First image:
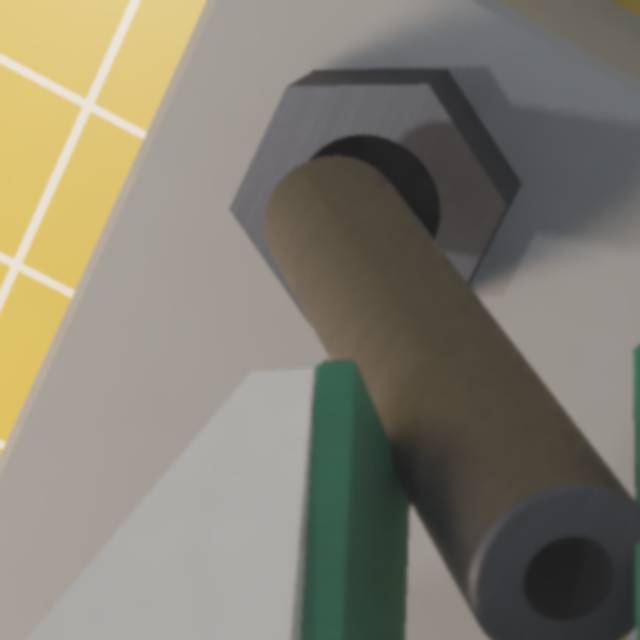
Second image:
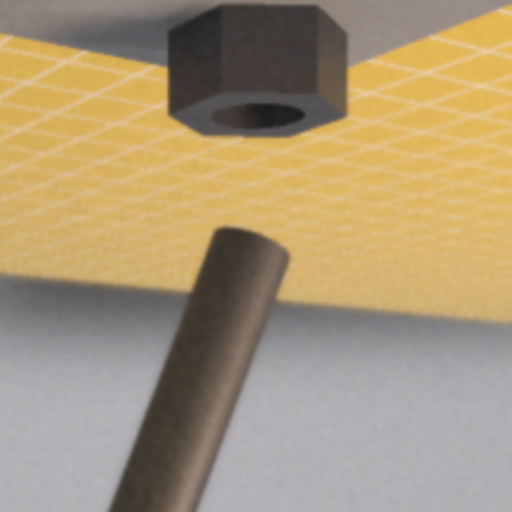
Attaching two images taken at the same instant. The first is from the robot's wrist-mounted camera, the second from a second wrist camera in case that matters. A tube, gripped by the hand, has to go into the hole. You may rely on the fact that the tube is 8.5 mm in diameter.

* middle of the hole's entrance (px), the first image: [368, 207]
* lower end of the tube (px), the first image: [334, 223]
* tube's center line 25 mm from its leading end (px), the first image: [426, 363]
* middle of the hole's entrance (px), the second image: [257, 116]
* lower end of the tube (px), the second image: [251, 246]
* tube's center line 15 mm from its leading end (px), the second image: [202, 378]
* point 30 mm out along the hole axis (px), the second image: [257, 409]
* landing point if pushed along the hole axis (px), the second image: [251, 120]
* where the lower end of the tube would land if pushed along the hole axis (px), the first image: [372, 187]
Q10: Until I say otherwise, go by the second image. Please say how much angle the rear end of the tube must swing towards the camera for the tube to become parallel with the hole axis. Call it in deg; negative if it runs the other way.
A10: -10.8
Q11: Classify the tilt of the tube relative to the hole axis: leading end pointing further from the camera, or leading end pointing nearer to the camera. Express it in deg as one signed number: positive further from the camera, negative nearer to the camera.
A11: 10.8
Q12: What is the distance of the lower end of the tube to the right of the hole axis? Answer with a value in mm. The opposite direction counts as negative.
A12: -1
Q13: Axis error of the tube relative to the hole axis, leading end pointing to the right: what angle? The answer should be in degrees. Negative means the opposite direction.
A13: 19.6
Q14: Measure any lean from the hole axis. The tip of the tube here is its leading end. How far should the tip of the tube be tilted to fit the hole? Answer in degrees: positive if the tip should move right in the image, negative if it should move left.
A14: -19.6°
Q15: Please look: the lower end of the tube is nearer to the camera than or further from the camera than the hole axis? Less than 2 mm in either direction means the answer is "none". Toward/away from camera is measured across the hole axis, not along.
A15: none
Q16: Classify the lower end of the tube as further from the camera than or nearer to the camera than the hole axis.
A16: further
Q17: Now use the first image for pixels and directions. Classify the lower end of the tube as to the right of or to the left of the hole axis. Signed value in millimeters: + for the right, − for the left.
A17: 0
